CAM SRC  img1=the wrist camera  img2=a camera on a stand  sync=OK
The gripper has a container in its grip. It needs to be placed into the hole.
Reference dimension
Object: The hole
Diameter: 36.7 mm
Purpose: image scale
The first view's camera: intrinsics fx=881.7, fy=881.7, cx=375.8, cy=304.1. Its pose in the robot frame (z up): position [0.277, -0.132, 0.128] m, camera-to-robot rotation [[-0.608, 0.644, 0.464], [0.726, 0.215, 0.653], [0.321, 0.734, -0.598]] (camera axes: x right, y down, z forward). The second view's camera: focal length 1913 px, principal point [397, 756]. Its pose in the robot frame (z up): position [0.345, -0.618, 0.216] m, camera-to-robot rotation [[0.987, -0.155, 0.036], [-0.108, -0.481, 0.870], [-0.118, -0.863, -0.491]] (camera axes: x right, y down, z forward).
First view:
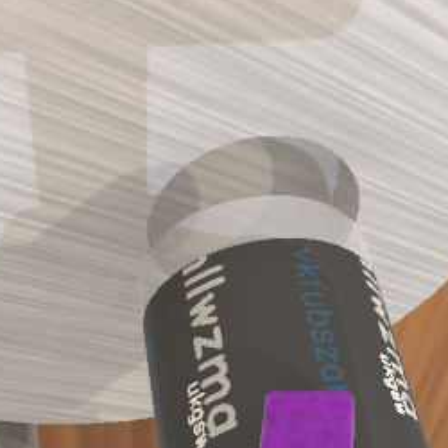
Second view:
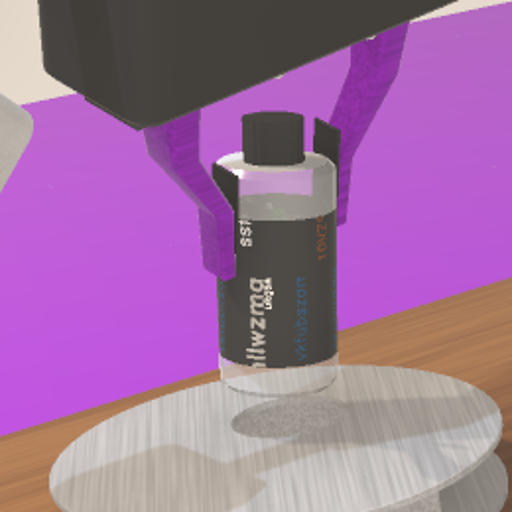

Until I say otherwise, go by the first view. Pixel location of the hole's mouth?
[256, 222]

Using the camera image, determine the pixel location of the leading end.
[252, 262]

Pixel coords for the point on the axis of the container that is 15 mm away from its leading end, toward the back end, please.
[270, 342]

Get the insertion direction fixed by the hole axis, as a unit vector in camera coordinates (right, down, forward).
[-0.32, -0.73, 0.60]

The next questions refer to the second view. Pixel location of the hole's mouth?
[289, 416]

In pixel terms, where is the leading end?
[279, 381]

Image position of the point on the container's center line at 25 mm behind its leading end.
[277, 299]

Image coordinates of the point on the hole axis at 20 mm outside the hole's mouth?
[280, 353]

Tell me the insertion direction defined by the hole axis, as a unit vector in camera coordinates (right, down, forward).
[0.12, 0.86, 0.49]

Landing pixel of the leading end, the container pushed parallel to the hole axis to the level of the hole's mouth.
[285, 423]

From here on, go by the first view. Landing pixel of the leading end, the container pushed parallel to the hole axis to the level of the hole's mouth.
[233, 206]

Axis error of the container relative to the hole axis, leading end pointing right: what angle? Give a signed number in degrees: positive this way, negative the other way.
5

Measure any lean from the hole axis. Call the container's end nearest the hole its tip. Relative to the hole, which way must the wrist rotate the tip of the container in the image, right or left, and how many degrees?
Left, 5 degrees

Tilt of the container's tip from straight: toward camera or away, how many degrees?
Toward, 5°

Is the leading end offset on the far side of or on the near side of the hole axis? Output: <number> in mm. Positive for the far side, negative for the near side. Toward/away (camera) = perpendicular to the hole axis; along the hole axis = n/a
-5.3

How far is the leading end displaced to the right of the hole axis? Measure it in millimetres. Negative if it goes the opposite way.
-2.7

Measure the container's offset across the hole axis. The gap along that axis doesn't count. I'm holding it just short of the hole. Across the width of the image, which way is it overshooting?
To the left.

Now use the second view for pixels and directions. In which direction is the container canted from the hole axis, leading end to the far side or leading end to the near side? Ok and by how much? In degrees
0°
